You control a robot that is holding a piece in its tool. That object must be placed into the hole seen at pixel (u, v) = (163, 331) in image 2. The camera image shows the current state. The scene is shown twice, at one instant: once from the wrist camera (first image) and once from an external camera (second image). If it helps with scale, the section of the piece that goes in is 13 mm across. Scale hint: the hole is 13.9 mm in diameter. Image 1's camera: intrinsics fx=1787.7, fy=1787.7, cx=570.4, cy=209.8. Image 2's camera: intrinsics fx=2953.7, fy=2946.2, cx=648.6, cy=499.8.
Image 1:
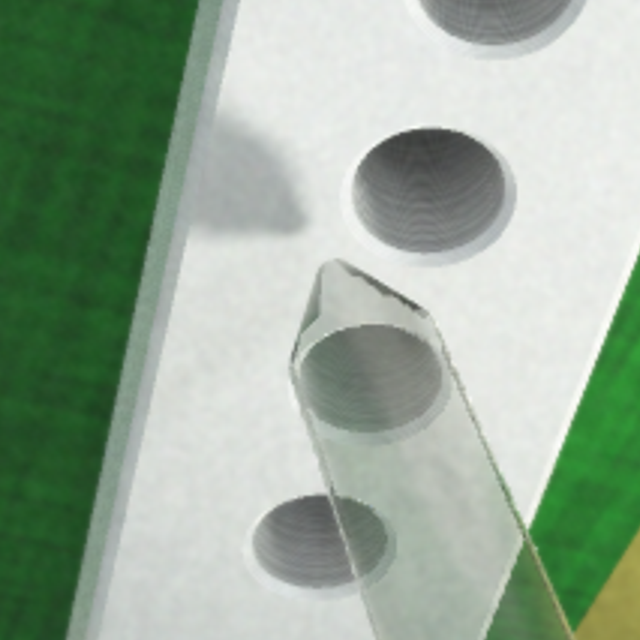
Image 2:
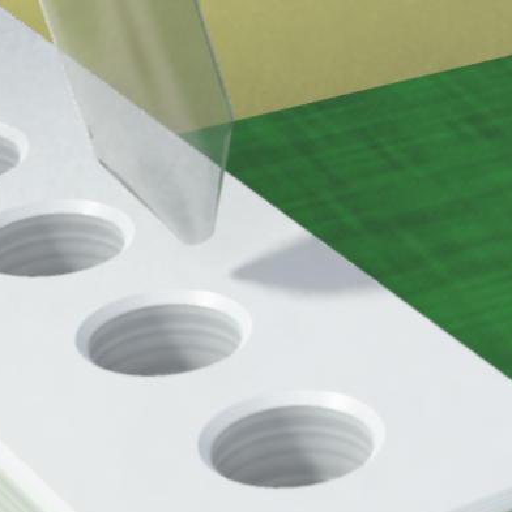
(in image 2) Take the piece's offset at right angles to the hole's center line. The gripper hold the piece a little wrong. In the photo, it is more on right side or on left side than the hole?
Right side
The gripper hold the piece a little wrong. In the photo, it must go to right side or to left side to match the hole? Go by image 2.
Left side
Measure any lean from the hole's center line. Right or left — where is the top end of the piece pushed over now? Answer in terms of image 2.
It is pushed over to the left.
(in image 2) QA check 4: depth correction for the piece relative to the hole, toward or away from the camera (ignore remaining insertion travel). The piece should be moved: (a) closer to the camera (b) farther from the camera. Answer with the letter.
a
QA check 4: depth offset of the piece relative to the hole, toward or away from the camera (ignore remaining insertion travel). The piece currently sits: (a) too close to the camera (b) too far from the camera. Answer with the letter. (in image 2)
b
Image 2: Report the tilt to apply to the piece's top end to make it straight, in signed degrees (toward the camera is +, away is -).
-8°
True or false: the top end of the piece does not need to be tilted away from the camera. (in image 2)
False
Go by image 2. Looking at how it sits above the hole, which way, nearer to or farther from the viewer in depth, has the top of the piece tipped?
Toward the viewer
